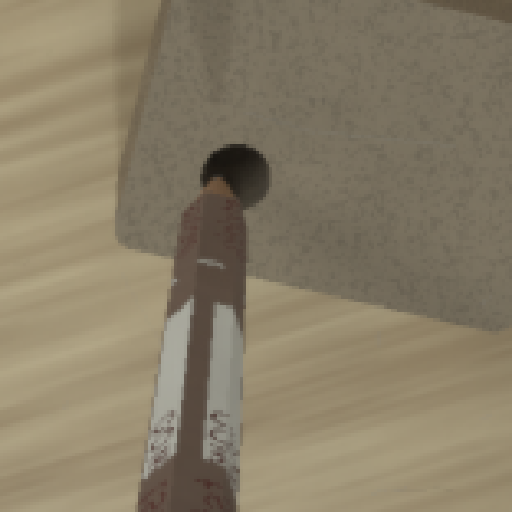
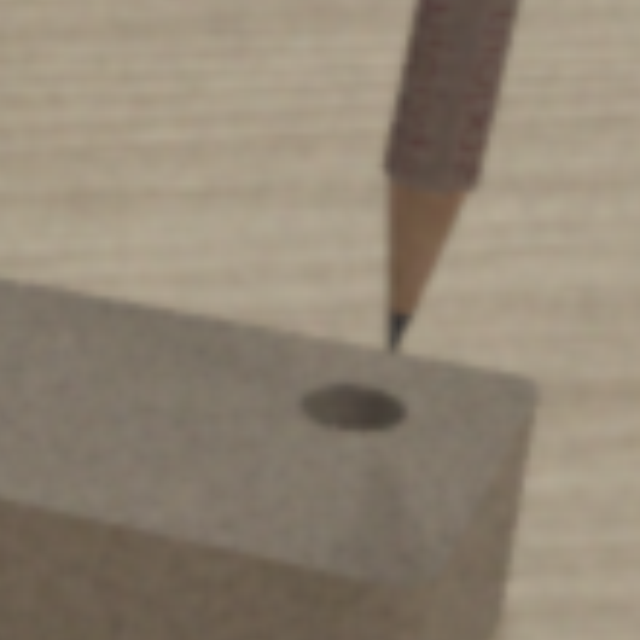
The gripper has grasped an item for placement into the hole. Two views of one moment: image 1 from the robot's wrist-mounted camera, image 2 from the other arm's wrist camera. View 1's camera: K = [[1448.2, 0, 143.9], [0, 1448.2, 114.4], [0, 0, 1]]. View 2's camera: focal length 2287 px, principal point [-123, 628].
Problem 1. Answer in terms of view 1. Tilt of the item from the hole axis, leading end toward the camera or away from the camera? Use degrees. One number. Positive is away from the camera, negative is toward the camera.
-2

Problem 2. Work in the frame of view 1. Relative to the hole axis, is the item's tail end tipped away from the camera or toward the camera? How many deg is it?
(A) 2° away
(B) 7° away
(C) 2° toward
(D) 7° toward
A

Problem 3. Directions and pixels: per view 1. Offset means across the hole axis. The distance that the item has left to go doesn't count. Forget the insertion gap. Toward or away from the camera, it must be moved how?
Away from the camera

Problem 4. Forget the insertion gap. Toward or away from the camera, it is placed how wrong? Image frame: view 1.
Too much toward the camera

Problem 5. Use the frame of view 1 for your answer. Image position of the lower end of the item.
[219, 176]

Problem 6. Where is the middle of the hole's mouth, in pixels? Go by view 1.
[235, 177]

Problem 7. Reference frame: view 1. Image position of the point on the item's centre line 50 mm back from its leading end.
[205, 316]

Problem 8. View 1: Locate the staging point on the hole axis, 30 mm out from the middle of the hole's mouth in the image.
[248, 241]

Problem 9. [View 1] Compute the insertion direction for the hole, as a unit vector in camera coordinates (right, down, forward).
[0.00, -0.26, 0.97]

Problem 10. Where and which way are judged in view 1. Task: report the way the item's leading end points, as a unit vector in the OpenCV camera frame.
[0.08, -0.31, 0.95]

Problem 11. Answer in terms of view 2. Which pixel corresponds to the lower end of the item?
[392, 349]

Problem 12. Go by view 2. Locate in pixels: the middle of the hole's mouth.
[353, 407]

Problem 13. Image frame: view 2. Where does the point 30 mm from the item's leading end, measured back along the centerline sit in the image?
[452, 71]

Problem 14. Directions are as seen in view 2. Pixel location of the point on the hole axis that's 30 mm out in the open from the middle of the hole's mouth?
[384, 144]

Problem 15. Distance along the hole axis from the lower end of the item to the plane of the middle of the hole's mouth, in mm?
8.6 mm

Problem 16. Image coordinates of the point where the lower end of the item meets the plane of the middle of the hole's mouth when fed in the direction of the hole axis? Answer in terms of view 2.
[383, 423]

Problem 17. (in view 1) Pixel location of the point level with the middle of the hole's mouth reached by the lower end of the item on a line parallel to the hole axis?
[216, 160]
